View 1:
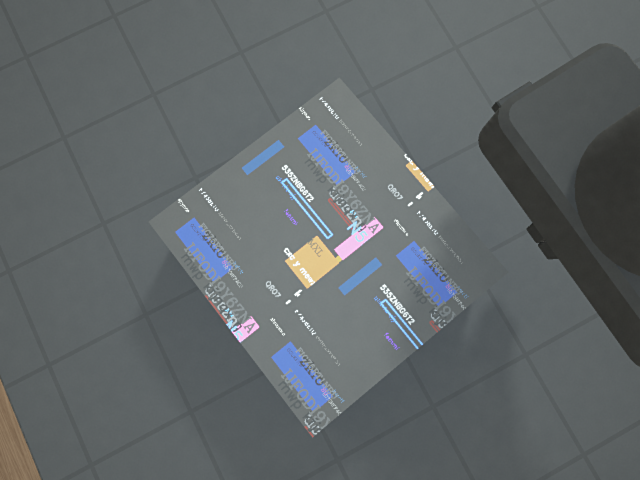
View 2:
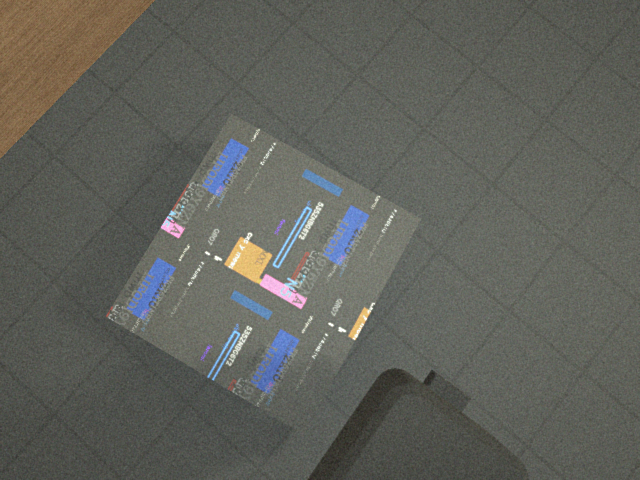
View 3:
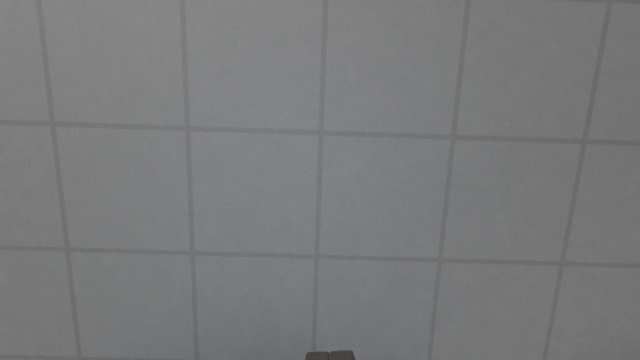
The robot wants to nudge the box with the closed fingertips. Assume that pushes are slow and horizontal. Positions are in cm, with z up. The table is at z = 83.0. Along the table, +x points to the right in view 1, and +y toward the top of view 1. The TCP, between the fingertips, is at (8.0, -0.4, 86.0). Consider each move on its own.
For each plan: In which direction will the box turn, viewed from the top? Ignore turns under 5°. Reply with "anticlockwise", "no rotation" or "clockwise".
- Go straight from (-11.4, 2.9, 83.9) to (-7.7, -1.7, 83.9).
anticlockwise
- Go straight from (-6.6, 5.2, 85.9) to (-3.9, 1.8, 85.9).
no rotation
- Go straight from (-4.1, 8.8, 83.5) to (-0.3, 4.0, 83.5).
clockwise
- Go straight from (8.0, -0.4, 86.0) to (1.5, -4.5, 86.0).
clockwise
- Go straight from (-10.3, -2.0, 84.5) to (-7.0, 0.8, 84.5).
clockwise
